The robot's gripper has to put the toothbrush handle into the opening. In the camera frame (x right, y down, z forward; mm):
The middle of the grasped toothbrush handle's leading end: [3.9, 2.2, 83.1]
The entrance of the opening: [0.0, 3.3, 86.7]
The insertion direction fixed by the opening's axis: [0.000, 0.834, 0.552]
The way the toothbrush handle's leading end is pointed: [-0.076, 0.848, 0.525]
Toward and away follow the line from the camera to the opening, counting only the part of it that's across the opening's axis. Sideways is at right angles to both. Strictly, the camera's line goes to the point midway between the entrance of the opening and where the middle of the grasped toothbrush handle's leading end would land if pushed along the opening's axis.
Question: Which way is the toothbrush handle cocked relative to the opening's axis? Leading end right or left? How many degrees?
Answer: left, 4°
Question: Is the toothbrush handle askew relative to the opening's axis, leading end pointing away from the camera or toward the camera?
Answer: toward
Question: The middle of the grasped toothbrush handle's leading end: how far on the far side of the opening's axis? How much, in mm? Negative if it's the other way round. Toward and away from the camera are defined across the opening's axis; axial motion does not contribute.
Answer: -2.2
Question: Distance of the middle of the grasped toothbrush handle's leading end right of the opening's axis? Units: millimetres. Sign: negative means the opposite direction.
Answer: 4.0
